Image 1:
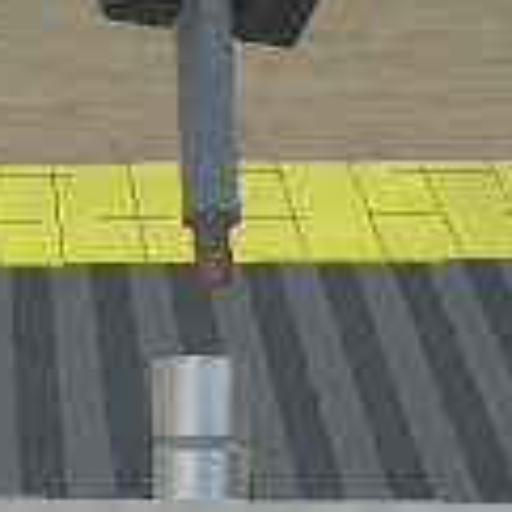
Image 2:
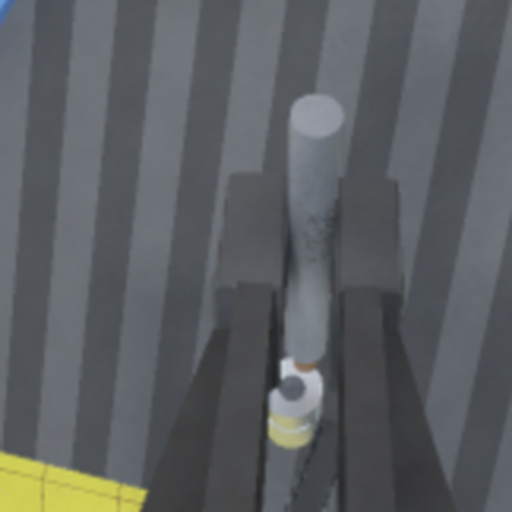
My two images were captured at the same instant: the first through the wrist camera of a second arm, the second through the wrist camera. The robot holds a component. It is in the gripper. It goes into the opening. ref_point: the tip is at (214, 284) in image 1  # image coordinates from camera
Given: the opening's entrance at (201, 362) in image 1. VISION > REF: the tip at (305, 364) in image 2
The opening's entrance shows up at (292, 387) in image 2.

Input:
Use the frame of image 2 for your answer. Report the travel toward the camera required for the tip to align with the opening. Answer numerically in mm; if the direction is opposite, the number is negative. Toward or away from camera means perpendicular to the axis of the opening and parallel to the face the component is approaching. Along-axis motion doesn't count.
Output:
1.6
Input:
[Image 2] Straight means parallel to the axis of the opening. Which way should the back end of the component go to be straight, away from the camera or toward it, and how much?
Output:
Toward the camera, 8 degrees.
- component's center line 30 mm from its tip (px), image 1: (204, 37)
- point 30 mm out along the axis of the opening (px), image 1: (203, 95)
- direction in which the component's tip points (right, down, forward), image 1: [0.03, 0.99, -0.13]
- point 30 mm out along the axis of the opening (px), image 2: (292, 335)
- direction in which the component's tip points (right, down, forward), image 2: [-0.06, 0.61, 0.79]
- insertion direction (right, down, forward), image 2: [-0.05, 0.50, 0.87]
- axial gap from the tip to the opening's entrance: 9.2 mm
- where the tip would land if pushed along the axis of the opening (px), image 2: (304, 379)
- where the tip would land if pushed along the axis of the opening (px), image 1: (213, 365)
